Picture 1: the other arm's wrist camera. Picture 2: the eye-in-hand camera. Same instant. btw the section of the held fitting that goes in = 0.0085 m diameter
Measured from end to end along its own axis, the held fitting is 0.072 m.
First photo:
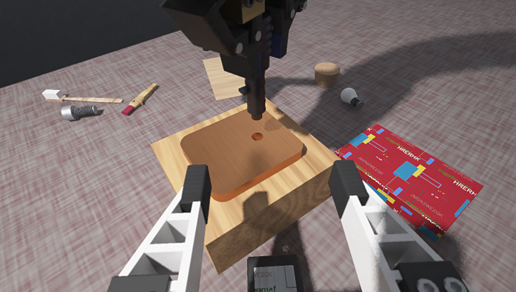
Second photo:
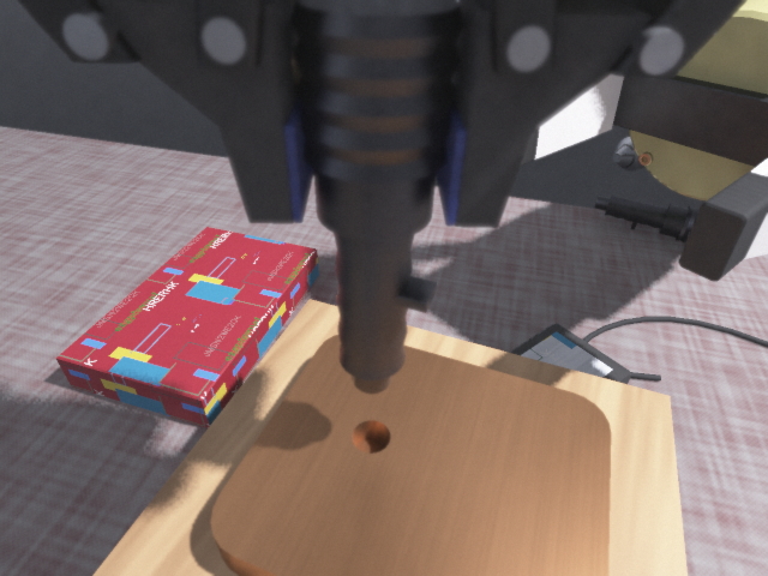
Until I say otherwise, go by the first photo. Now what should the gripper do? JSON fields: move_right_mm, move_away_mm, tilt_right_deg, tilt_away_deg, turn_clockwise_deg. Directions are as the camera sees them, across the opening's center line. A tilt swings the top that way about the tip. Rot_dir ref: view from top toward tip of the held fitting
{"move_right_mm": -0.2, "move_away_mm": 0.1, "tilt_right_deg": 0, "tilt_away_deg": 0, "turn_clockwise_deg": 0}
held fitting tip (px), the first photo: (256, 117)
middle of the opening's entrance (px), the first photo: (257, 136)
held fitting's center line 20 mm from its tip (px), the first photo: (255, 94)
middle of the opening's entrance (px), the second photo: (371, 436)
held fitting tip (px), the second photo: (371, 379)
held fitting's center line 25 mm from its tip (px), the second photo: (373, 289)
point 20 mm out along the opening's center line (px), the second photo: (372, 381)
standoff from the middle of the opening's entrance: 20 mm
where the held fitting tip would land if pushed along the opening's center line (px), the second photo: (371, 435)
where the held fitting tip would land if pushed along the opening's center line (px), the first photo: (257, 136)
